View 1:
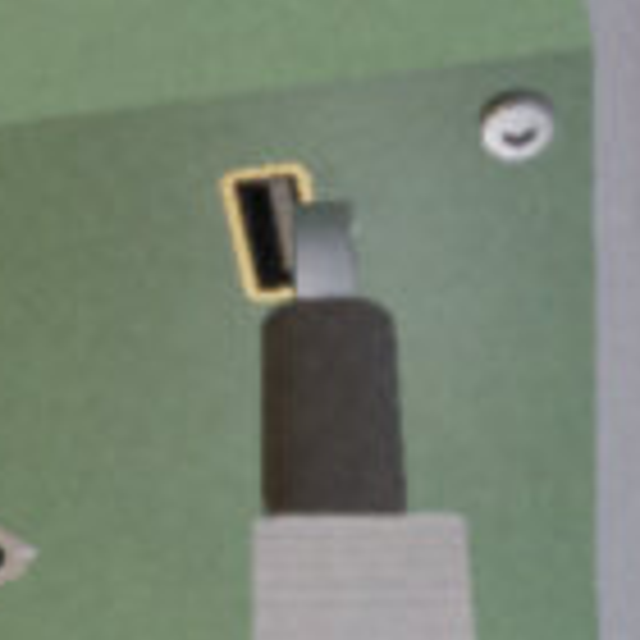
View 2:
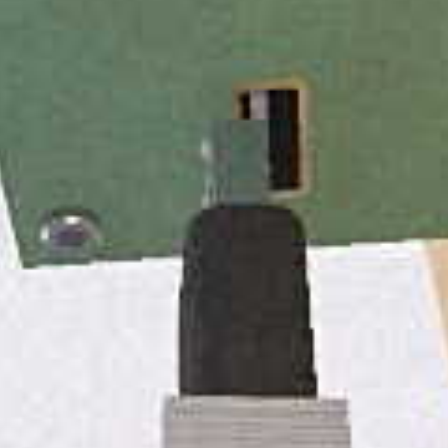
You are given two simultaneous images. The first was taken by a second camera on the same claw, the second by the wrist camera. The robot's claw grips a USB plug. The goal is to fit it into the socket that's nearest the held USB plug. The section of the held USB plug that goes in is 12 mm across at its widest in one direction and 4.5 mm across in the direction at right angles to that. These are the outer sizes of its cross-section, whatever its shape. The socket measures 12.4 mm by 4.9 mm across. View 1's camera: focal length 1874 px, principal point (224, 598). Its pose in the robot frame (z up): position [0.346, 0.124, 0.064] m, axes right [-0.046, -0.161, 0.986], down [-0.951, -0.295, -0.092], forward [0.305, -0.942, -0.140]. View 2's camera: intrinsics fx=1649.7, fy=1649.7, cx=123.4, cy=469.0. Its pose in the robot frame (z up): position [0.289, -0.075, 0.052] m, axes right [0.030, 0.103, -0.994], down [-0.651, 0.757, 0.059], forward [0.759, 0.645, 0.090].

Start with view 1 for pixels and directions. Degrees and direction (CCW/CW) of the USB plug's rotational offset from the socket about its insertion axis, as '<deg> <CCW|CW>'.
8 CW
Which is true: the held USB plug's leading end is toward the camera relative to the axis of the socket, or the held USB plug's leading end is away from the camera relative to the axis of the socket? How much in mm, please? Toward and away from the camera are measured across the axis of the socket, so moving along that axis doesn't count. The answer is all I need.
Toward, 0.3 mm
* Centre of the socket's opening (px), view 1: (275, 234)
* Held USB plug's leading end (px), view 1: (321, 256)
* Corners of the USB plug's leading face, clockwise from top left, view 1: (291, 198), (353, 197), (349, 309), (291, 310)
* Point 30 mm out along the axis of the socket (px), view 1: (282, 557)
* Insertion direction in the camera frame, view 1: [0.00, -0.83, 0.55]
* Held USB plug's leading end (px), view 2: (232, 167)
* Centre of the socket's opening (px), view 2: (271, 142)
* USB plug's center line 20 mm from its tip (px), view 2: (242, 353)
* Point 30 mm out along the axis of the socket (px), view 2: (290, 426)
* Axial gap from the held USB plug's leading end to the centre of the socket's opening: 2.7 mm
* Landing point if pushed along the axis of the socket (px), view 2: (231, 144)
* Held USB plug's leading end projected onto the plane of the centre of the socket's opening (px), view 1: (320, 229)
